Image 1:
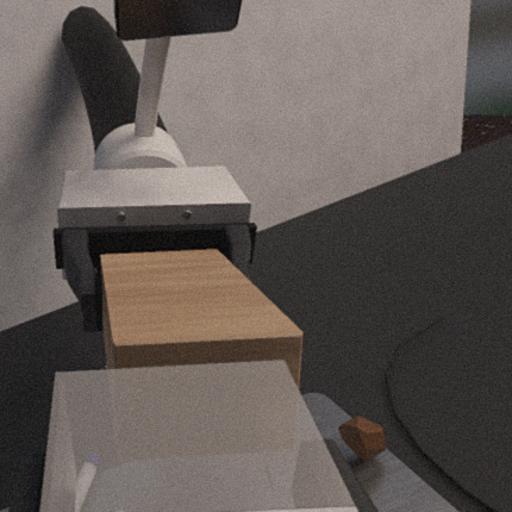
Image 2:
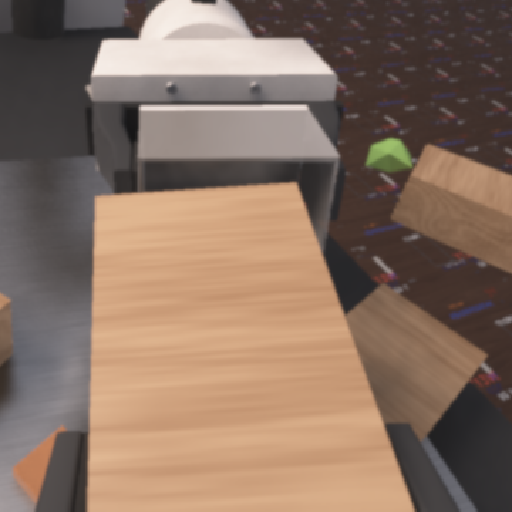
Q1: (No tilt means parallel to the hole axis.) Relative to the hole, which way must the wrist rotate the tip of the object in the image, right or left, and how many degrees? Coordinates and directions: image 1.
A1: Left, 6 degrees
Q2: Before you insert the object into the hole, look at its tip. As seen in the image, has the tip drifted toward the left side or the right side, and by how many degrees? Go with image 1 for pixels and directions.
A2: The right side, 6 degrees
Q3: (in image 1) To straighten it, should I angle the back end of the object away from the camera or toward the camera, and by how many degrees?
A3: Toward the camera, 14 degrees
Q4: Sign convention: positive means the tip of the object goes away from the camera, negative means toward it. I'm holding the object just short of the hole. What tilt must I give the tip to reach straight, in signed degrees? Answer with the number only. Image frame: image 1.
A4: 14
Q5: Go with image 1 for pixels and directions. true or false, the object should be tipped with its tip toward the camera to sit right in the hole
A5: false
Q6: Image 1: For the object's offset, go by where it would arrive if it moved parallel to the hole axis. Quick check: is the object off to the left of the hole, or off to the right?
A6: It's off to the right.
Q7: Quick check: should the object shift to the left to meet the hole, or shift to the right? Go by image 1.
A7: It should shift to the left.
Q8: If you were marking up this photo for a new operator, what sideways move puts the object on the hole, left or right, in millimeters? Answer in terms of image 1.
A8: Left, 12 mm
